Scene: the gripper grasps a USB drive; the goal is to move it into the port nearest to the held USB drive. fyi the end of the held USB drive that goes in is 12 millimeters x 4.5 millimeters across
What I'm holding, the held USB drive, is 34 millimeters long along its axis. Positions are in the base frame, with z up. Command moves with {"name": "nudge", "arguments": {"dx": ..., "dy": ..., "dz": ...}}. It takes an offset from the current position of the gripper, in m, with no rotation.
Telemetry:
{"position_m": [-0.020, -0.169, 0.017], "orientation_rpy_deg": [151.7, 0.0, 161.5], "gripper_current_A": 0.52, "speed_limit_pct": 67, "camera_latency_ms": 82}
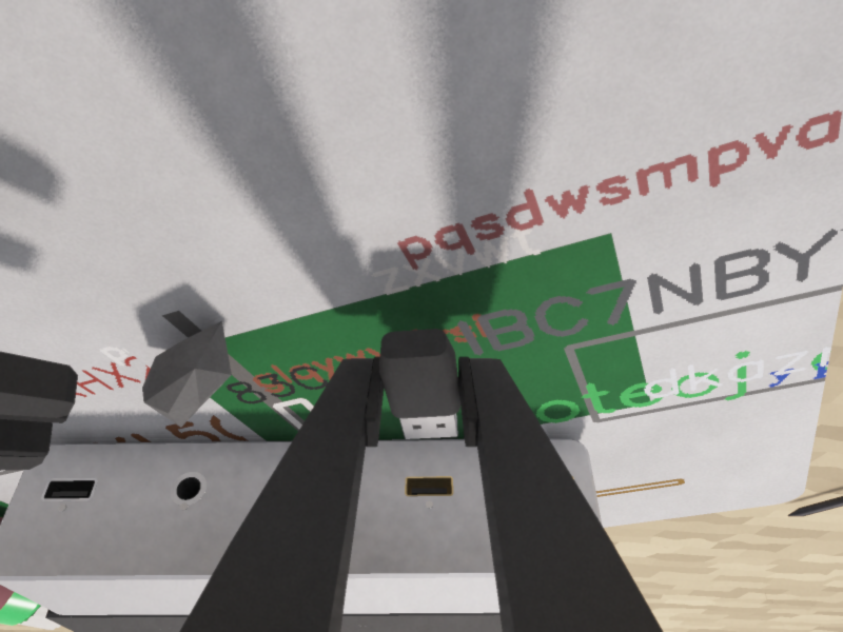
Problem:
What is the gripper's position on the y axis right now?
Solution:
-0.169
